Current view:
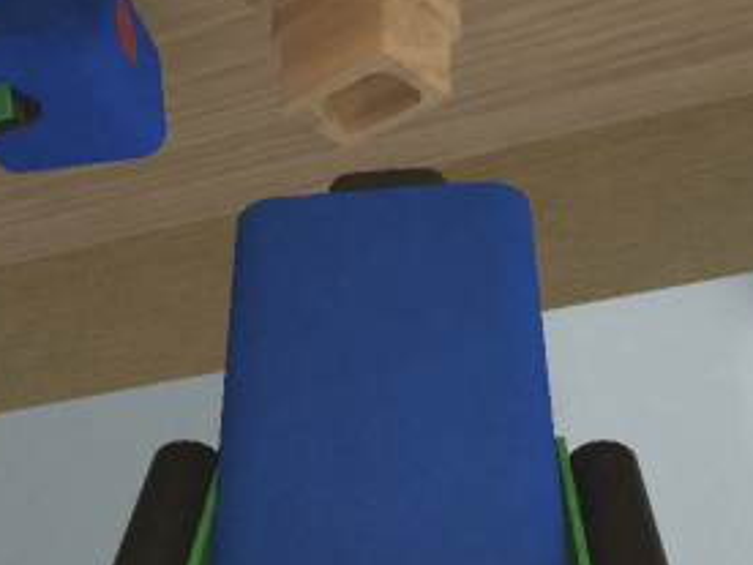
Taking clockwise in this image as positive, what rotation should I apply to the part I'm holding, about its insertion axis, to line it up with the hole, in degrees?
-35.2°
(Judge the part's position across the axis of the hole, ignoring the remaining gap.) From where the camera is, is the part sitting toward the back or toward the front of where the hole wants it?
front
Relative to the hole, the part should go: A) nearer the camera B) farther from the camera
B
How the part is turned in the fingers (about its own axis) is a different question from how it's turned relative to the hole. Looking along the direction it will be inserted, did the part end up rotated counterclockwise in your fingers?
Yes
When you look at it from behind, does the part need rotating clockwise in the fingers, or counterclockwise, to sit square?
clockwise
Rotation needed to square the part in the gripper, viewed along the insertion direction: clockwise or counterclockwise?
Clockwise
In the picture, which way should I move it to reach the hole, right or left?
left
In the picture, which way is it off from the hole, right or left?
right
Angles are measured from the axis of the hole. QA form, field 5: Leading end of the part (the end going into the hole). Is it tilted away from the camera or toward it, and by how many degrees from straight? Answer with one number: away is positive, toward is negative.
9.7°
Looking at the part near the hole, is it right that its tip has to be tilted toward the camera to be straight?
Yes
